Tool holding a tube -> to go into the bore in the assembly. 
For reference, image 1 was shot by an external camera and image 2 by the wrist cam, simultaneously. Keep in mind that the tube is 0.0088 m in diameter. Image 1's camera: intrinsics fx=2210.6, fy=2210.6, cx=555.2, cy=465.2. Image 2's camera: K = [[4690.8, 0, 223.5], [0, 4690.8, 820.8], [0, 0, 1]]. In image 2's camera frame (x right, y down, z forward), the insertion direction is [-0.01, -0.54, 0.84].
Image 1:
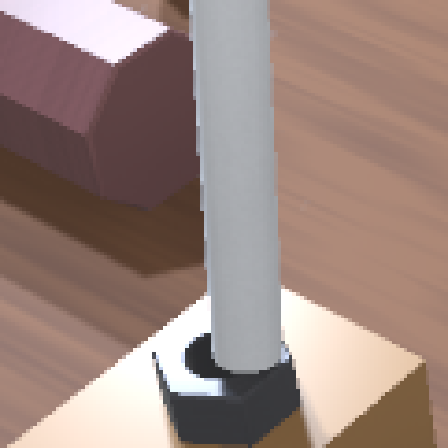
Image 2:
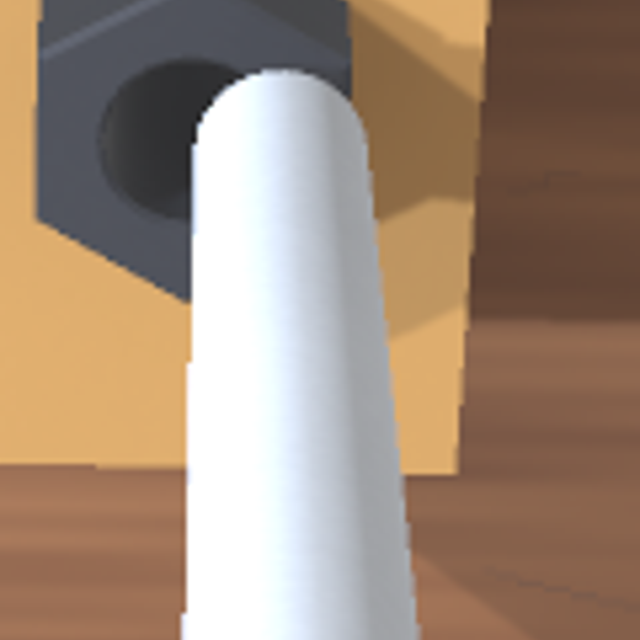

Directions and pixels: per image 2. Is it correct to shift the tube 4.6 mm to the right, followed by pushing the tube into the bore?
Not yet. That move goes the wrong way. Swing the tube's tail end 9 deg away from the viewer, pivoting on its tip. Move the tube 4.6 mm to the left. Then slide it straight in.
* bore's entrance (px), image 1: (221, 353)
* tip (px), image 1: (247, 352)
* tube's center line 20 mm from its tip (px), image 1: (240, 213)
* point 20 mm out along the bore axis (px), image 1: (195, 229)
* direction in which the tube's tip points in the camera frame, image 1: [-0.04, 0.80, 0.60]
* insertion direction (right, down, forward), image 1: [0.05, 0.71, 0.70]
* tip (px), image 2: (281, 155)
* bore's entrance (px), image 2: (191, 144)
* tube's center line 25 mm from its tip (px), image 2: (287, 298)
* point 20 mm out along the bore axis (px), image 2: (193, 319)
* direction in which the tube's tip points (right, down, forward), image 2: [0.00, -0.40, 0.92]
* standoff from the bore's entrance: 2.1 mm
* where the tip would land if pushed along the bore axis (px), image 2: (280, 137)
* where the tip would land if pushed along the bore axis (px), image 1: (250, 365)
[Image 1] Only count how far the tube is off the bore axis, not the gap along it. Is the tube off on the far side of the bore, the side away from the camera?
No
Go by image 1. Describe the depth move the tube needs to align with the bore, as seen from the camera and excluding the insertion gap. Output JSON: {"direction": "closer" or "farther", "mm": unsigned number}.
{"direction": "farther", "mm": 3.3}
